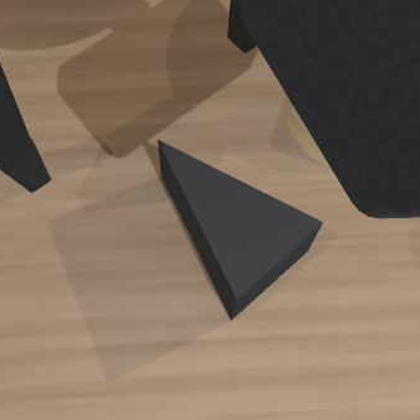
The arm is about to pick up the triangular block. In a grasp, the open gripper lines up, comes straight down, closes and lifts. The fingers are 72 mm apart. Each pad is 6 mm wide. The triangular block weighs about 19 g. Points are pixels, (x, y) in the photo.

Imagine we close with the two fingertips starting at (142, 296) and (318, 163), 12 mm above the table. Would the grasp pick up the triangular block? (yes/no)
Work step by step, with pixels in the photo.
Way in: clear.
The fingers overlap it by 11 mm from their tips.
Width at the pads: 24 mm
Once gripped, the pads press on it about 20° from head-on.
Weight: about 19 g
Center of mass: (234, 232), 2 mm horizontally from the middle of where it's gripped
The pads can hold that.
Answer: yes
